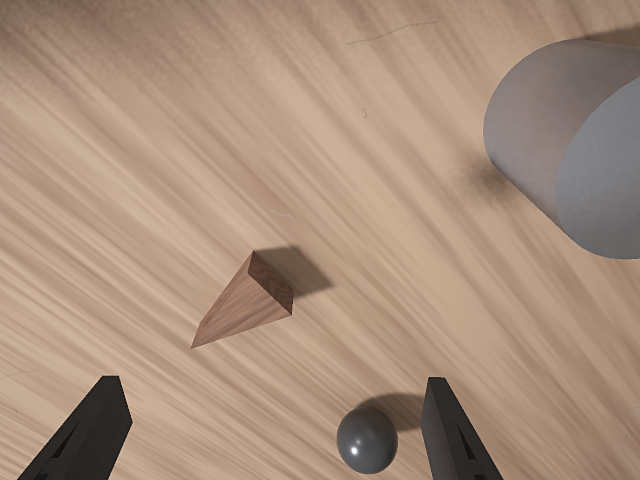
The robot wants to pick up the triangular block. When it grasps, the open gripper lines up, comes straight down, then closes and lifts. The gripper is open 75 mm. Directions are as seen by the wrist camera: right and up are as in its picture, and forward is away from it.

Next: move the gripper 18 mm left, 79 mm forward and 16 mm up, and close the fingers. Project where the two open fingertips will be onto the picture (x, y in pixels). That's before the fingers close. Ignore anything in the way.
[167, 295] and [339, 297]

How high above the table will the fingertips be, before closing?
27 mm

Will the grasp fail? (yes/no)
yes

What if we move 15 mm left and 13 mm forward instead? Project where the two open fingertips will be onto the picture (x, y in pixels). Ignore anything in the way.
[93, 382] and [359, 383]

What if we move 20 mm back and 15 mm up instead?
[82, 363] and [447, 365]

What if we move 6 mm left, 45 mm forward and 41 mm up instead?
[166, 238] and [376, 240]

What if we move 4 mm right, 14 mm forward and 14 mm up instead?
[161, 332] and [424, 333]

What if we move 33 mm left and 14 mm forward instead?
[33, 381] and [297, 382]

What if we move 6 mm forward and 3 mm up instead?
[136, 379] and [418, 380]

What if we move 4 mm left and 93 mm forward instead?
[207, 325] and [367, 326]

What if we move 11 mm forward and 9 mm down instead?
[143, 417] and [414, 418]
